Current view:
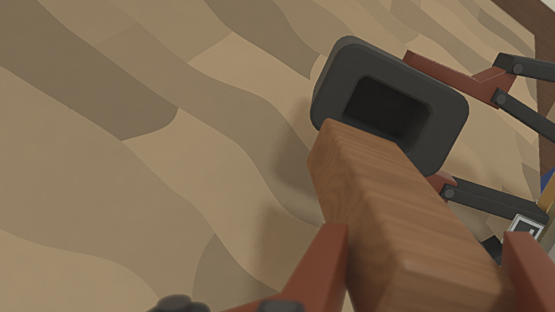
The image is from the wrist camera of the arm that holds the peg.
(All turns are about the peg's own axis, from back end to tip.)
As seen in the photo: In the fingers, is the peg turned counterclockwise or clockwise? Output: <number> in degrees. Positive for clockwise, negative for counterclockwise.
24

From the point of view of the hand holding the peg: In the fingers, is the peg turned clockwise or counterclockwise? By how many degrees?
24 deg clockwise
